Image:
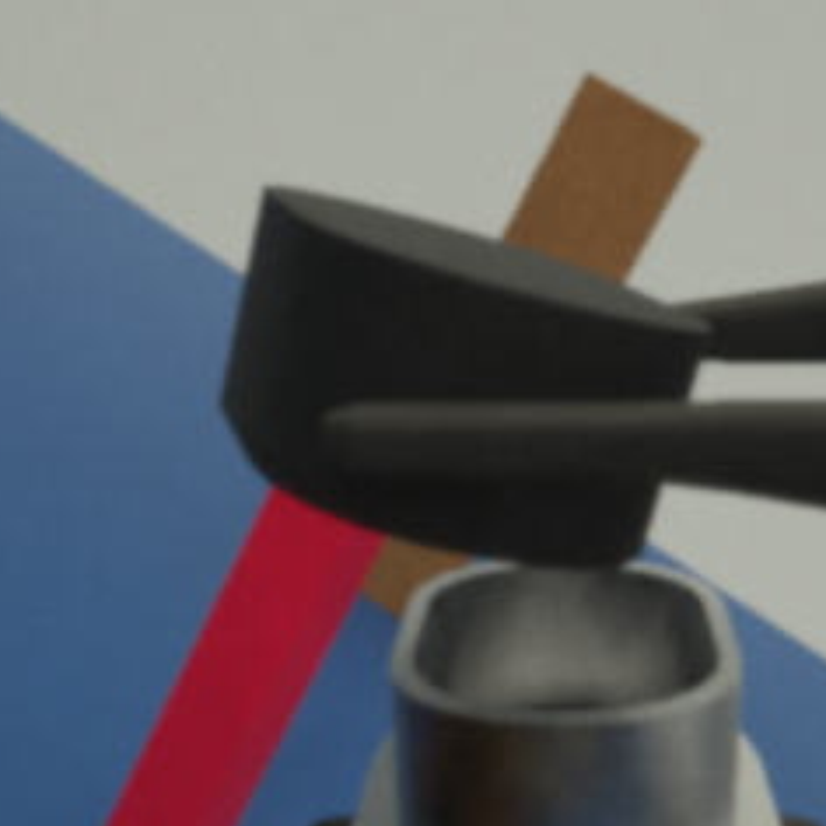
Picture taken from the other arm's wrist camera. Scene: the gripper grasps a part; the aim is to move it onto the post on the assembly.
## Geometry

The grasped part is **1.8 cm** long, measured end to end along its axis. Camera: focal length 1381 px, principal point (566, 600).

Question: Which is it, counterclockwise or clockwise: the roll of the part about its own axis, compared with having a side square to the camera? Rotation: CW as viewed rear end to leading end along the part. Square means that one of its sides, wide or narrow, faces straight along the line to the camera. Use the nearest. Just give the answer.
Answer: counterclockwise

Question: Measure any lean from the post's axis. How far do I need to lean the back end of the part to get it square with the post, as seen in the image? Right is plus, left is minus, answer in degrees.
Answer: -16°

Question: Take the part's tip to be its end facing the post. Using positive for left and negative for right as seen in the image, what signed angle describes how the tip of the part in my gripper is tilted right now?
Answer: 16°

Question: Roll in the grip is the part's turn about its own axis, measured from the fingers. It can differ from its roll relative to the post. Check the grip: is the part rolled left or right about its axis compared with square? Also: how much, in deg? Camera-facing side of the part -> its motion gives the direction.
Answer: right, 21 degrees

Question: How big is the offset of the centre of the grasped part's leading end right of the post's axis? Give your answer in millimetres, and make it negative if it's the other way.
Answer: -11.6

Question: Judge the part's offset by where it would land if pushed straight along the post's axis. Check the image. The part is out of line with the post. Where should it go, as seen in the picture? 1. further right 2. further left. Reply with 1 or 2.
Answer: 1

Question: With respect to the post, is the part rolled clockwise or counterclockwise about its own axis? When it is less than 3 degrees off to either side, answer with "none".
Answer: counterclockwise

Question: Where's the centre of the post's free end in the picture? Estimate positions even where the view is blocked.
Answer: (566, 627)

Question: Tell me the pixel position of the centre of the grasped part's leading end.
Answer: (423, 470)

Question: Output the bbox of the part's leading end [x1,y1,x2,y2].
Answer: [219, 390, 640, 571]

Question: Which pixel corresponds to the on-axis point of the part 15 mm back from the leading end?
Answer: (469, 288)

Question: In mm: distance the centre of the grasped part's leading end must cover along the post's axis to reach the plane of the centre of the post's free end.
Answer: 13.5 mm

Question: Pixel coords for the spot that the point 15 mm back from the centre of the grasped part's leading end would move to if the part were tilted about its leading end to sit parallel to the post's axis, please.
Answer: (417, 281)

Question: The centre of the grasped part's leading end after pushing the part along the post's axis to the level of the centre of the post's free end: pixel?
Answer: (428, 627)

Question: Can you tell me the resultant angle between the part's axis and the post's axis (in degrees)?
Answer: 16 degrees
